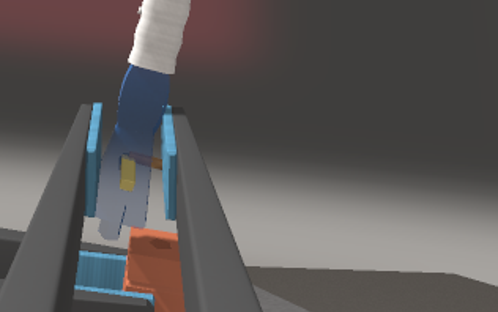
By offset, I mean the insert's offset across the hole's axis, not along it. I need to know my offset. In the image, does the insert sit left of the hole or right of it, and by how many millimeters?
Left of it, 12.4 mm
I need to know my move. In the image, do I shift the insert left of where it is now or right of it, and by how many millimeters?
Right of it, 12.4 mm
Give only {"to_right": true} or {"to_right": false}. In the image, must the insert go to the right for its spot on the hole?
{"to_right": true}
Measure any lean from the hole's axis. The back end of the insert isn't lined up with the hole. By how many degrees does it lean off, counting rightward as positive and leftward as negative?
+6°
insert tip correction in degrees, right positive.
6
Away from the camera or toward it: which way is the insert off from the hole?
toward
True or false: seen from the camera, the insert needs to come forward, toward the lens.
False
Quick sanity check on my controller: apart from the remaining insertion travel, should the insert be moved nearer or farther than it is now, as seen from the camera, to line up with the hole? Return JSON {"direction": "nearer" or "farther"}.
{"direction": "farther"}
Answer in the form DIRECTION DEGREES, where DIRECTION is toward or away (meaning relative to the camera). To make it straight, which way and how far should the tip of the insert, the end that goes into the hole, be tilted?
toward 5
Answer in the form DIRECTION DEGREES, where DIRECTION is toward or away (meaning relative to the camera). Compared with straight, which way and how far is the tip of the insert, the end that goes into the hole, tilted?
away 5
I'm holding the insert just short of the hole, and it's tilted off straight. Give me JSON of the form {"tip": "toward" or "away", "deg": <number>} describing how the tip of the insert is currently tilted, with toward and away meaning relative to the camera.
{"tip": "away", "deg": 5}
